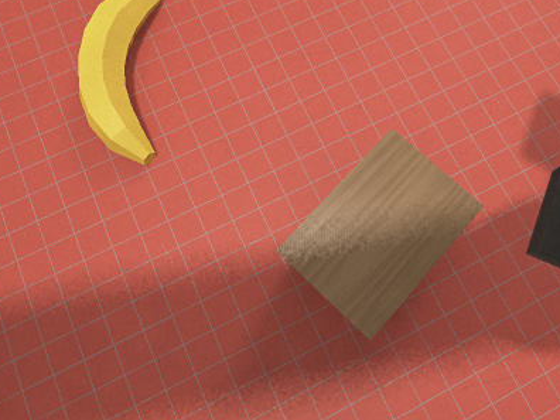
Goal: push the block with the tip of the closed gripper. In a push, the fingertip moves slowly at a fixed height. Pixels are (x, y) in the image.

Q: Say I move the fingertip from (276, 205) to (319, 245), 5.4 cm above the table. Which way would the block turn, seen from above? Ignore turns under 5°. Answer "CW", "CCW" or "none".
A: CCW
